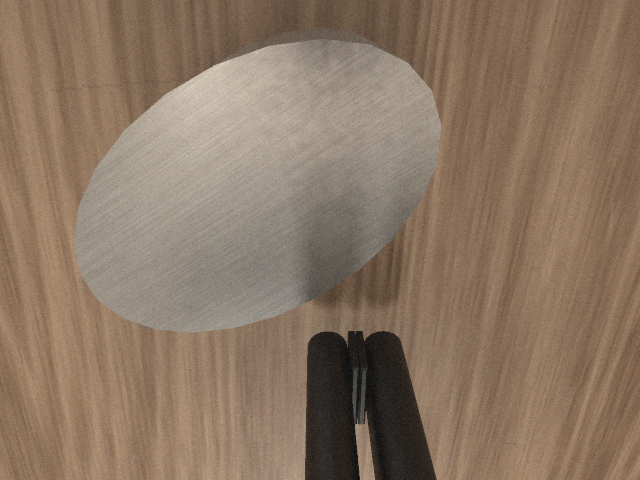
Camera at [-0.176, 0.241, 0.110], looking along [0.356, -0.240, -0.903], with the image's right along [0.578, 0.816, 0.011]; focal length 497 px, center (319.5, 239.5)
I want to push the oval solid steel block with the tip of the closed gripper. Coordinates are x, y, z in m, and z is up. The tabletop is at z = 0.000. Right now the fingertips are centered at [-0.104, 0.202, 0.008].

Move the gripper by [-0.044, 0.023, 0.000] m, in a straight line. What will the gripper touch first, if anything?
The oval solid steel block

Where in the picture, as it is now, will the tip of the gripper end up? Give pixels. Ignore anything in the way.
[332, 171]
